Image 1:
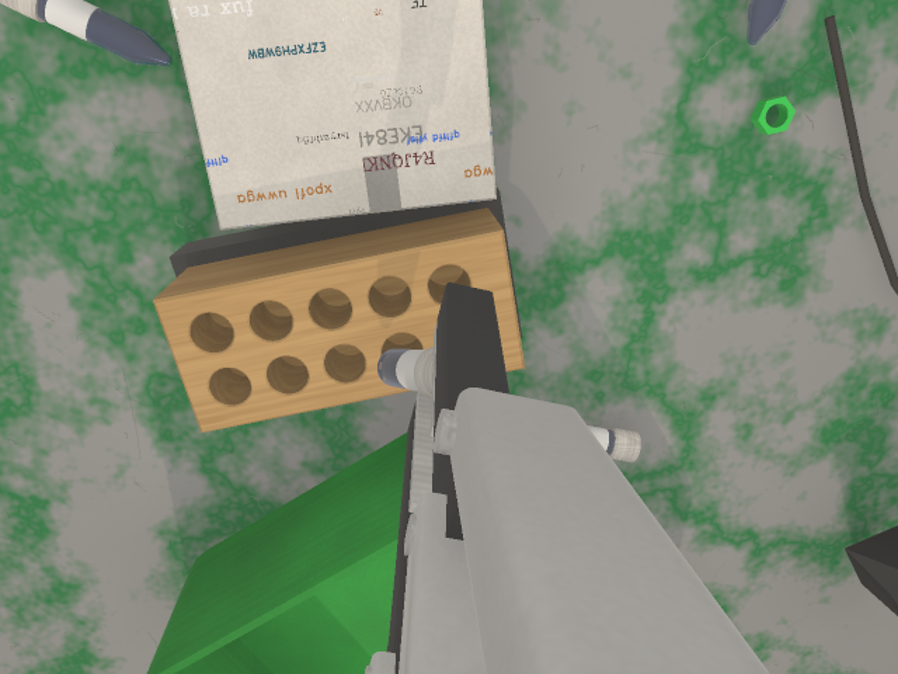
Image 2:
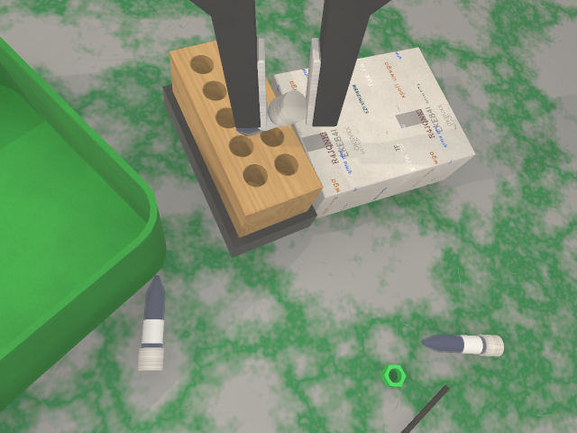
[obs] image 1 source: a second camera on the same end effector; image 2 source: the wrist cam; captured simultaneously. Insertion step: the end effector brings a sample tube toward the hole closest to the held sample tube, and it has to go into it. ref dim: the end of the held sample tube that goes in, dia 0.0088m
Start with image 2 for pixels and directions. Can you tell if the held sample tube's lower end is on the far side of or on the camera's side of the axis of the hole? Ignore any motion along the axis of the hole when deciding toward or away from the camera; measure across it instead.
far side

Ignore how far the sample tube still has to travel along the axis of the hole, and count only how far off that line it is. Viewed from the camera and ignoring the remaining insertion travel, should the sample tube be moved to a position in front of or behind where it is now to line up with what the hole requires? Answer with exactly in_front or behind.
in_front

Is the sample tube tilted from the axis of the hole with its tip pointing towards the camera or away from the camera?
away

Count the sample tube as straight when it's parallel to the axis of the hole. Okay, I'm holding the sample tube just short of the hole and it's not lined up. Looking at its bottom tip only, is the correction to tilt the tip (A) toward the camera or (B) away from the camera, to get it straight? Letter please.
A
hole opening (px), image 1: (402, 352)
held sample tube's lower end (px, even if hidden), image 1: (383, 366)
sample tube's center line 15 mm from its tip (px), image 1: (406, 368)
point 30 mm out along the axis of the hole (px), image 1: (403, 407)
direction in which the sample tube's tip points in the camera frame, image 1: [-0.42, -0.01, 0.91]
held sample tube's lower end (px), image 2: (238, 129)
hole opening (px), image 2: (241, 145)
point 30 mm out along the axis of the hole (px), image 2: (249, 105)
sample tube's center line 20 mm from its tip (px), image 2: (263, 119)
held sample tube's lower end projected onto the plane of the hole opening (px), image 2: (236, 136)
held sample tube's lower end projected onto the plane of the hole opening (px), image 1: (384, 356)
